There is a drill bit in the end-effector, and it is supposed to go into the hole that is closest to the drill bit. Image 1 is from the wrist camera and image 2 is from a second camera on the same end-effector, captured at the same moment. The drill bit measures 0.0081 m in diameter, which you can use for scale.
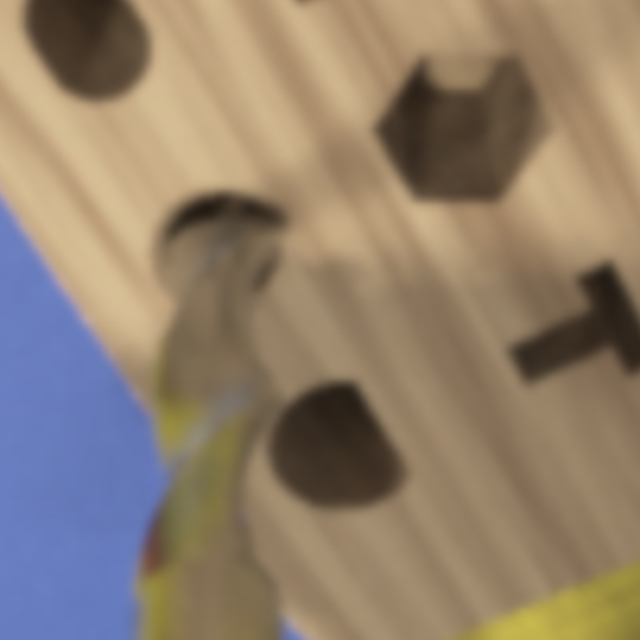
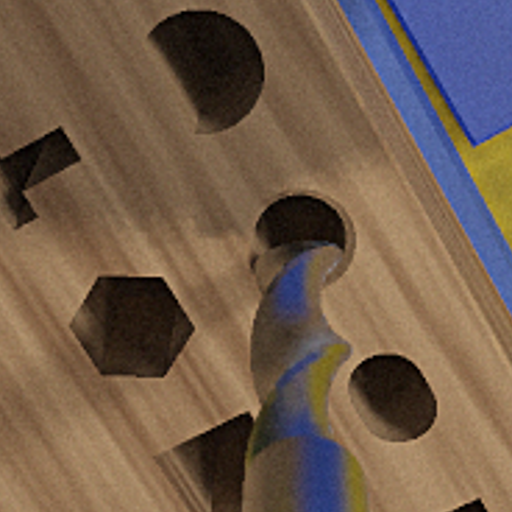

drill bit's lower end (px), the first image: [225, 243]
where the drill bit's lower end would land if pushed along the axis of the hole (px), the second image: [298, 255]
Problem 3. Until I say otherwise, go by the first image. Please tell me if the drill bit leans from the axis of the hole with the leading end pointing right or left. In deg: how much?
right, 1 degree
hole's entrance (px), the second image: [299, 241]
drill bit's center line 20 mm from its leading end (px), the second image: [301, 355]
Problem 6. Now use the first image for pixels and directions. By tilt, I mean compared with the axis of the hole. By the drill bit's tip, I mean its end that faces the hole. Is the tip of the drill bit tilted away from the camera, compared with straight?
No
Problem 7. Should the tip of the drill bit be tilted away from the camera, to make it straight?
Yes
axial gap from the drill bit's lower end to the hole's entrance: 1.2 mm
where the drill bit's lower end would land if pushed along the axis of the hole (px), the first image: [225, 234]
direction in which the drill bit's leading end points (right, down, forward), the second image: [0.05, -0.35, 0.94]
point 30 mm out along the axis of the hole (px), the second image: [298, 400]
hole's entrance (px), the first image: [223, 252]
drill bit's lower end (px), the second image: [298, 260]
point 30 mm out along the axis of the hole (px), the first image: [218, 496]
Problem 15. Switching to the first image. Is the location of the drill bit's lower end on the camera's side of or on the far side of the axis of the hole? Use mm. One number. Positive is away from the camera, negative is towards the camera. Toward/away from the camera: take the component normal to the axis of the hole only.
-1.3
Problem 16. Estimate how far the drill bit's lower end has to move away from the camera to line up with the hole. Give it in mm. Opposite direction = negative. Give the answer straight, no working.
1.3
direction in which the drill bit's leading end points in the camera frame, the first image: [0.11, -0.64, 0.76]
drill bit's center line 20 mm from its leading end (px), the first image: [217, 404]
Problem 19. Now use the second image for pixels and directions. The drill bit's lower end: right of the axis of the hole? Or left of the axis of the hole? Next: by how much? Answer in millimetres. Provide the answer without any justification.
left, 0.1 mm
